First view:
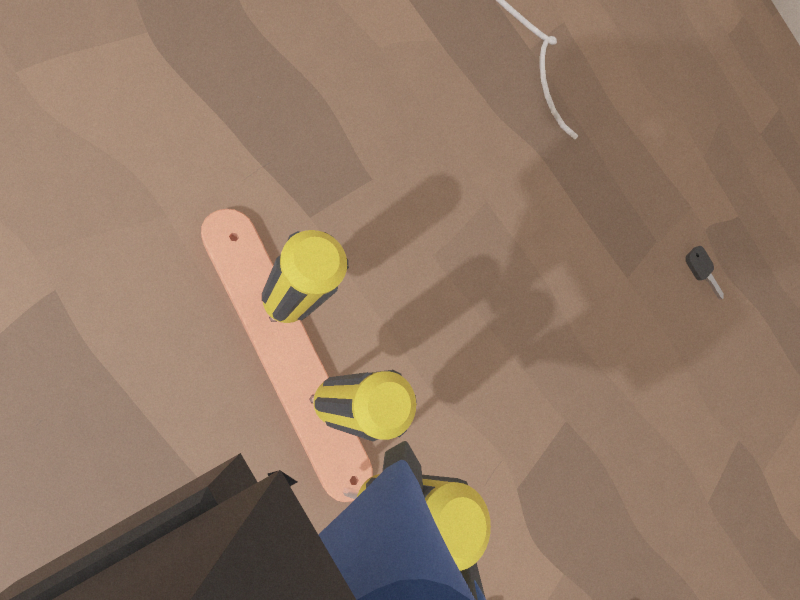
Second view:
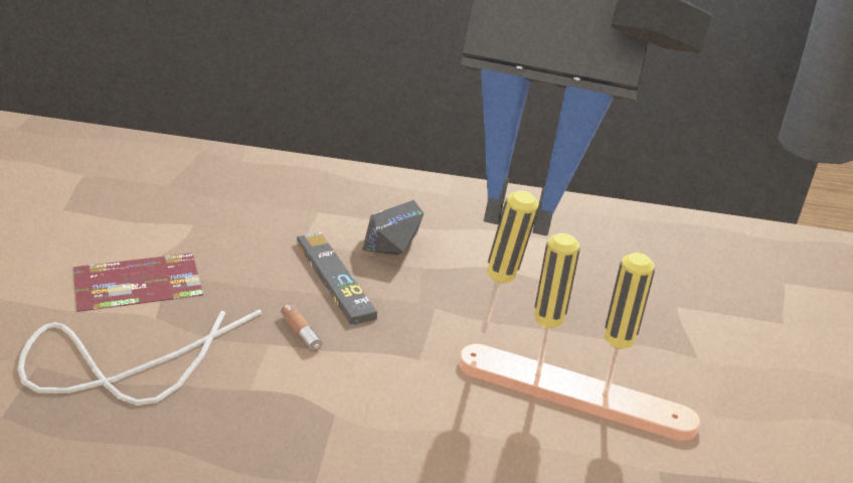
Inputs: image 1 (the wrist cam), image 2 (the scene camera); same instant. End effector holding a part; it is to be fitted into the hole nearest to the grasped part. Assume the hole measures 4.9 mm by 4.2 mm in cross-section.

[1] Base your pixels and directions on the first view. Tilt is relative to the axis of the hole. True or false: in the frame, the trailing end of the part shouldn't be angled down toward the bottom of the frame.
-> False
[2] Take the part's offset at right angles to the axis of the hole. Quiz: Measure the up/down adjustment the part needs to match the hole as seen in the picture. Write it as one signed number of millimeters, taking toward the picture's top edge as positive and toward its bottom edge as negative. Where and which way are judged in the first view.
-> +1 mm
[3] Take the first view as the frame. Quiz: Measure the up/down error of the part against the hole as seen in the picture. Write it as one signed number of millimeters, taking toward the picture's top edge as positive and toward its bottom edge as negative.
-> -1 mm
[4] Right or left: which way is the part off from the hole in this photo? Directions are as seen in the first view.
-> It's off to the left.
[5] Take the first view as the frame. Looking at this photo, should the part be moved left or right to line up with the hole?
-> It should be moved right.
